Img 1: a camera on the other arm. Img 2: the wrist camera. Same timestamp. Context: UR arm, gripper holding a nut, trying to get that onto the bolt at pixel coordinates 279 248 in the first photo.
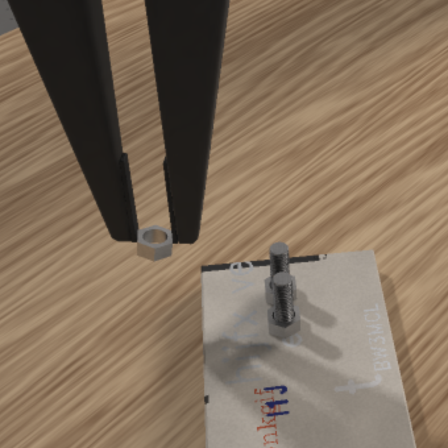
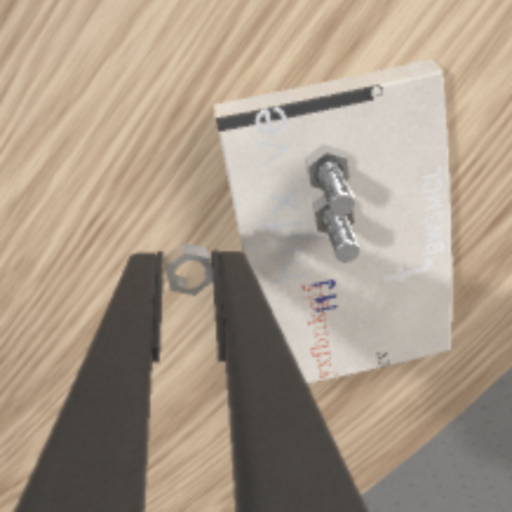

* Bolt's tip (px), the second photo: [342, 205]
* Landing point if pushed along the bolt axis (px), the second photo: [186, 246]
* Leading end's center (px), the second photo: [186, 263]
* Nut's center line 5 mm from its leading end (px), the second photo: [189, 274]
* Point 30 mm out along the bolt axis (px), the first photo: [276, 172]
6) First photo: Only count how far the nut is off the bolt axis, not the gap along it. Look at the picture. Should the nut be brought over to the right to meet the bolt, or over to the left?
right
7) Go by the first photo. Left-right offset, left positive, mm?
35.9 mm
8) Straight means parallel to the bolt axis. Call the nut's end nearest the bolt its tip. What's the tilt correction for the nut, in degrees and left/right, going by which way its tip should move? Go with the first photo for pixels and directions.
9° right
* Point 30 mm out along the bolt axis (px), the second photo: [374, 285]
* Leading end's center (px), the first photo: [154, 250]
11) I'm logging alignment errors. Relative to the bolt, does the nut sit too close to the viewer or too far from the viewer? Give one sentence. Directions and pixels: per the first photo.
It sits too close to the viewer.
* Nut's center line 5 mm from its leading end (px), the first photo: [155, 236]
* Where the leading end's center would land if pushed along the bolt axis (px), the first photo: [156, 265]
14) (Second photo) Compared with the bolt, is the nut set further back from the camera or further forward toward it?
Further back
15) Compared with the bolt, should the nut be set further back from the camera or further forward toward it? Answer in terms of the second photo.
Further forward
